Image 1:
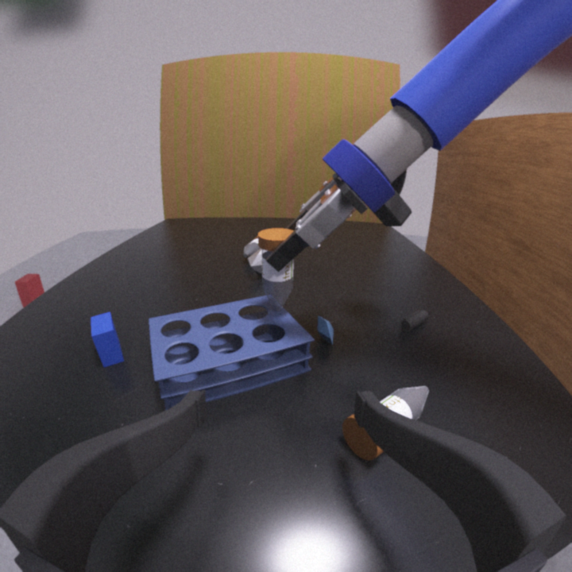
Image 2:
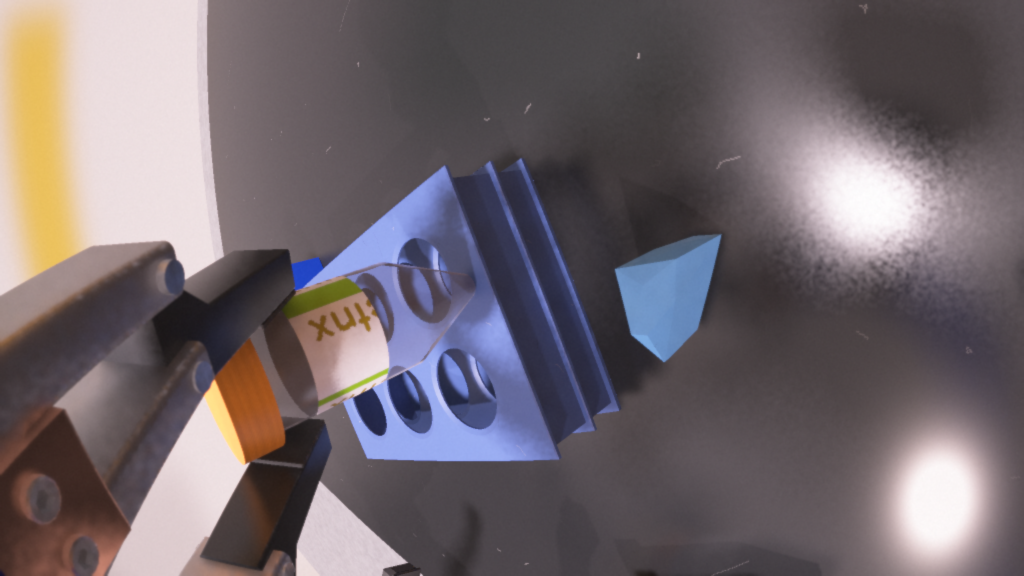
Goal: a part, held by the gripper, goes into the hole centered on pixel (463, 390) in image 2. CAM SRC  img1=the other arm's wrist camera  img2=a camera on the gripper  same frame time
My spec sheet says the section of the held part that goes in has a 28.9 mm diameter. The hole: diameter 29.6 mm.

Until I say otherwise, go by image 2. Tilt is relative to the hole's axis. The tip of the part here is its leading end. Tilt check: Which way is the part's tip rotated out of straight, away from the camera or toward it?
The tip is rotated 2.0° toward the camera.

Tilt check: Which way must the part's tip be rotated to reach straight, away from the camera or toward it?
The tip must be rotated 2.0° away from the camera.

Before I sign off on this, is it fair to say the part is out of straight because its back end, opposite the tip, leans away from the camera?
Yes

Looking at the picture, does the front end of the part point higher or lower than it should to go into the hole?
higher

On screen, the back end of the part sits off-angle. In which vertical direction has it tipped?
Down

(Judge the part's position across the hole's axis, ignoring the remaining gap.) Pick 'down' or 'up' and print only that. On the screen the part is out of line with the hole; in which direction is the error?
up

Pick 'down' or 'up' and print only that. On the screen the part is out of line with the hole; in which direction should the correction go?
down

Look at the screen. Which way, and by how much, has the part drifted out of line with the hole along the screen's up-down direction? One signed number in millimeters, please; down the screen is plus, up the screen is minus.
-29.8 mm

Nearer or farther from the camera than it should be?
nearer
